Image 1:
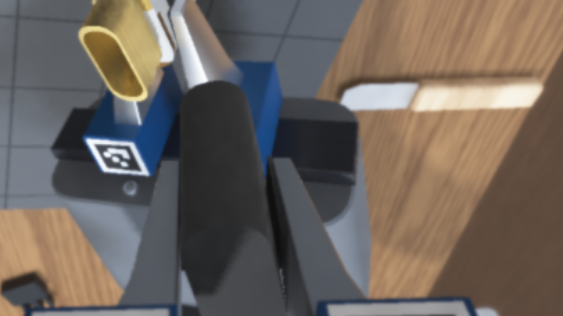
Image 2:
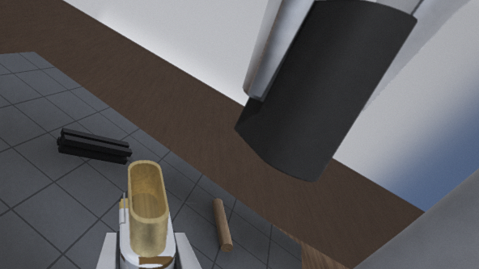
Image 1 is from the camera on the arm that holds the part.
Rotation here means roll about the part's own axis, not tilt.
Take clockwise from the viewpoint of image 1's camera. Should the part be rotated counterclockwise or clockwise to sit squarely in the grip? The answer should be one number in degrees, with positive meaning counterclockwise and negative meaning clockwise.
-12
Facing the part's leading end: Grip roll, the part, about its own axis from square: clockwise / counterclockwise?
Clockwise
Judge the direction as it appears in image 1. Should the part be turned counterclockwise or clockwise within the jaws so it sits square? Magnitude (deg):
Clockwise, 12°
